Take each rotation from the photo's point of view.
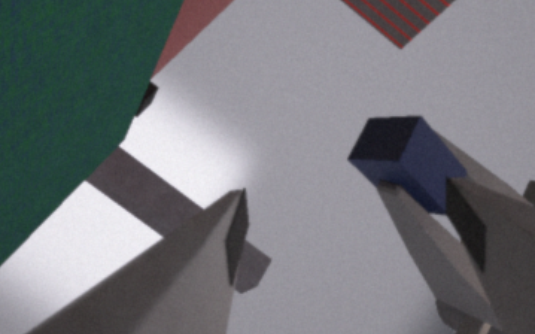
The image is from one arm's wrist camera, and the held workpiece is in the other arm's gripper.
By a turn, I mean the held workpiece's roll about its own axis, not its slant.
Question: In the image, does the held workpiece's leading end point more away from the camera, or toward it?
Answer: Toward

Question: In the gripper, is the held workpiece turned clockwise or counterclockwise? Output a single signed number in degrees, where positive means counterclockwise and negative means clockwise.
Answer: 8

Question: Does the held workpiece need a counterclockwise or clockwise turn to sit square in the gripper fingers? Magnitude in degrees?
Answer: Clockwise, 8°
